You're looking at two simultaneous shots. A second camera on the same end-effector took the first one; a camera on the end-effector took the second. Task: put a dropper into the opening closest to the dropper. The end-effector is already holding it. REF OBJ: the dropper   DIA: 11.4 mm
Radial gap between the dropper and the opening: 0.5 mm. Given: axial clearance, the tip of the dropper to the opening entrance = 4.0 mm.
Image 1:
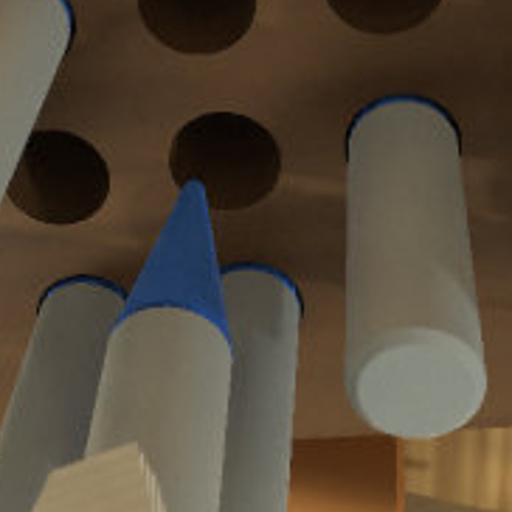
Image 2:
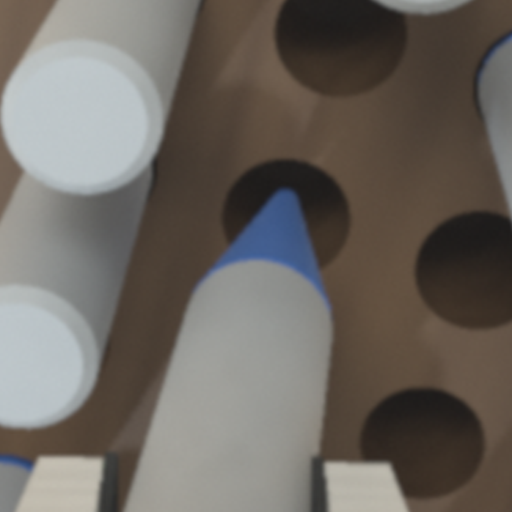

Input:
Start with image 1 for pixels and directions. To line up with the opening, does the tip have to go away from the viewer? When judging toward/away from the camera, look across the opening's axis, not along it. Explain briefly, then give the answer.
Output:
Image 1: tip at [193, 189], opening at [224, 162]
Image 2: tip at [285, 201], opening at [286, 219]
Let g be the gap along the axis, d the offset away from image 1's camera, and s the offset to the right in image 1
s ≈ -2.8 mm
In image 1 it looks 3.5 mm out along the axis: 0.49 g + 0.87 d + 0.02 s = 3.5
In image 2 it looks -1.7 mm out along the axis: 0.36 g - 0.47 d + 0.81 s = -1.7
Solving: g = 4.0 mm, d = 1.8 mm
Final answer: No

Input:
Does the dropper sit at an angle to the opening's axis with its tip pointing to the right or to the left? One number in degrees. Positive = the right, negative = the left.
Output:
-2

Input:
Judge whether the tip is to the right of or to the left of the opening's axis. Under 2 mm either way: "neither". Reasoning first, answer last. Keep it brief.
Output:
Tip at [193, 189], opening at [224, 162]
Gap along the axis ≈ 4.0 mm
Pushed straight in, it lands at [197, 171]
Its miss has a component of 25.2 px to the left
Scale that way ≈ 9.07 px/mm
Offset = 25.2 / 9.07 = 2.8 mm
Final answer: Left

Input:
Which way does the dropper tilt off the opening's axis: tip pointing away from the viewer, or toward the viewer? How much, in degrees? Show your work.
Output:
If it were straight, the dropper would be seen about 31° from end-on
It's seen about 33° from end-on
Its rear end leans 33 - 31 = 2° away from the viewer, so its tip points toward the viewer
Final answer: Toward, 2°
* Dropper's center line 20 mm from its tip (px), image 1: [177, 300]
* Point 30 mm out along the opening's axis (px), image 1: [198, 318]
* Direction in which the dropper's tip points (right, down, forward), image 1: [0.11, -0.53, 0.84]
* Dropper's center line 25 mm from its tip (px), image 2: [262, 309]
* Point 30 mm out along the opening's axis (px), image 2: [278, 354]
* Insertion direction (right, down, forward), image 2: [0.07, -0.25, 0.96]
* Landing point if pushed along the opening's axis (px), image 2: [286, 186]
